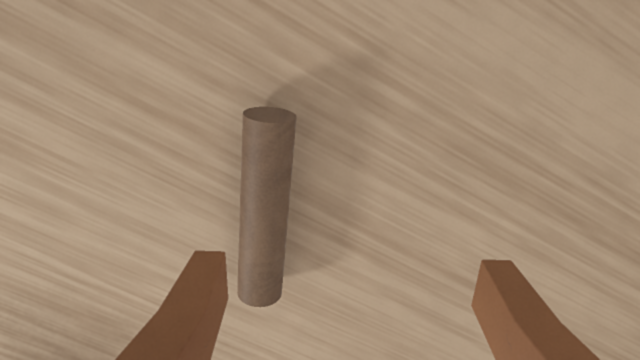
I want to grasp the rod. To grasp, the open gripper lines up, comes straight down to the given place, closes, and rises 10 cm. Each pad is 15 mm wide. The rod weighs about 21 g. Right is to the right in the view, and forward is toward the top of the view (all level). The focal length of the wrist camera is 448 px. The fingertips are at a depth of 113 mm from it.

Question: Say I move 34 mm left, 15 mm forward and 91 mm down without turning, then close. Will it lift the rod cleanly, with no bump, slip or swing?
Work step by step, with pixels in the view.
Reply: Open fingertips: [184, 113] and [333, 118]
Their height above the table: 7 mm
Way in: clear.
The fingers overlap it by 15 mm from their tips.
Width at the pads: 21 mm
Once gripped, the pads press on it head-on.
Weight: about 21 g
Center of mass: [264, 211], 43 mm horizontally from the middle of where it's gripped
The pads can hold that.
Answer: Yes.

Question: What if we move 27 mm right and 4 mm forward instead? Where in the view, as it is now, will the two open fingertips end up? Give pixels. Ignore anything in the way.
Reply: [336, 262] and [589, 270]

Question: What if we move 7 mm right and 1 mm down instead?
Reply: [257, 274] and [504, 281]

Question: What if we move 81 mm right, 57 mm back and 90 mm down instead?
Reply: [438, 256] and [566, 260]

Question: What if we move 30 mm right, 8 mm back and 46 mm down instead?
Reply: [340, 212] and [517, 218]

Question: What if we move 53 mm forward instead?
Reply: [204, 63] and [514, 74]

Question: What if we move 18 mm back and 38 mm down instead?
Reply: [252, 252] and [434, 257]

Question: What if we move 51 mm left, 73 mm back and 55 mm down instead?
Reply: [148, 333] and [294, 337]
